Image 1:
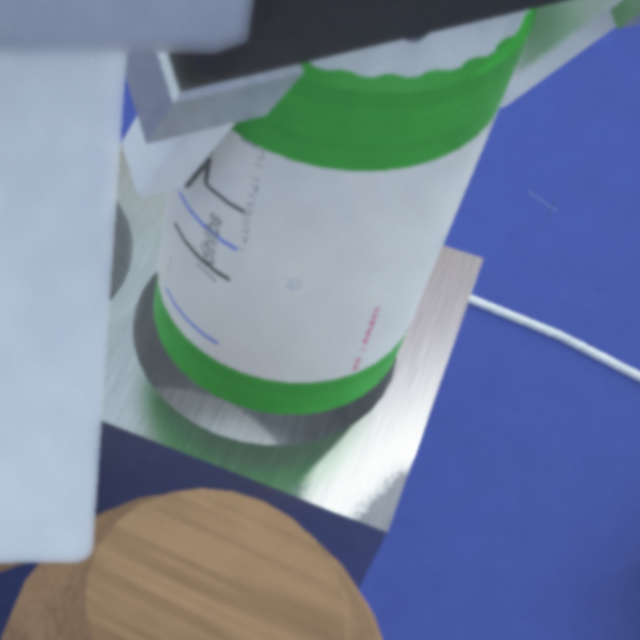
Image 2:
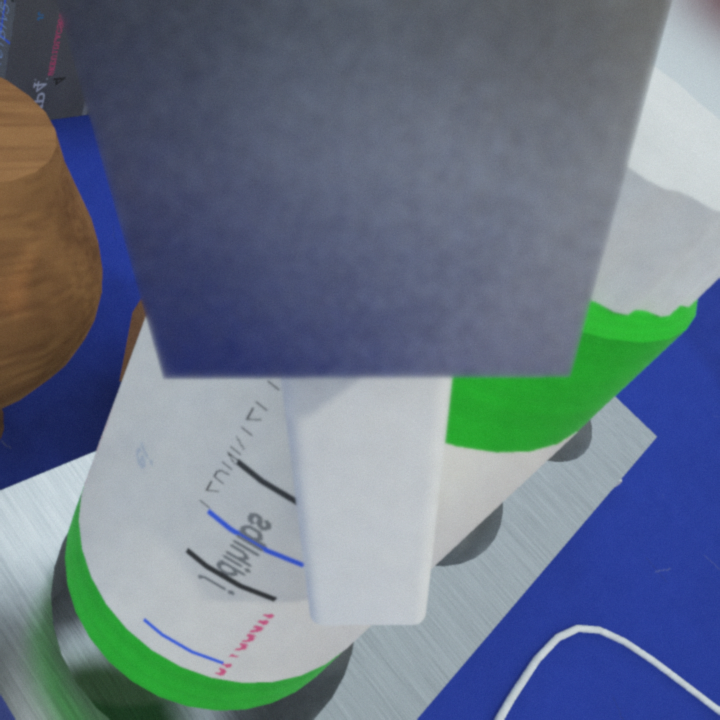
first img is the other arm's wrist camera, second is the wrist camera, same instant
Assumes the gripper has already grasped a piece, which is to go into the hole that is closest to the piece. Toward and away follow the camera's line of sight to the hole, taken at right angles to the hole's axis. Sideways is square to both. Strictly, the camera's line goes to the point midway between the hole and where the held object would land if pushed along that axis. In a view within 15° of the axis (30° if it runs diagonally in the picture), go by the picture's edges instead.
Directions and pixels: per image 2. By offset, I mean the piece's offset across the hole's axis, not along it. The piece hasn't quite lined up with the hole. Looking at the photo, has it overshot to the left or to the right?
It has overshot to the left.
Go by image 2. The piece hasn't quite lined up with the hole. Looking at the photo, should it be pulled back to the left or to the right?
It should be pulled back to the right.
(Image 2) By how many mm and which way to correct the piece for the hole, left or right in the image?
3.0 mm right
